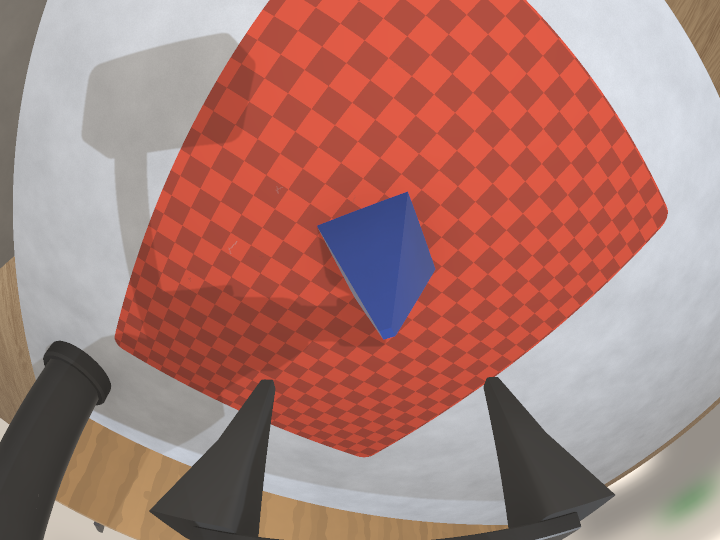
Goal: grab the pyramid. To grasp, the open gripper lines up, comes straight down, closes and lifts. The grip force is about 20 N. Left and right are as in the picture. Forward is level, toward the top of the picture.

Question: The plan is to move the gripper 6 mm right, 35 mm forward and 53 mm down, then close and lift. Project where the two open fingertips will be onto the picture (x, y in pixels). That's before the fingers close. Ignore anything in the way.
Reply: (296, 240) and (480, 242)

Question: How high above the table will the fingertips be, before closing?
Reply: 56 mm

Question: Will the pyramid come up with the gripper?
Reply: No.

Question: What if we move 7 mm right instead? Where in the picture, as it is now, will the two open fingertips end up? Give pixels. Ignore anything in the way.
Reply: (291, 385) and (500, 380)

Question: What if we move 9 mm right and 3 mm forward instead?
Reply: (294, 380) and (506, 375)
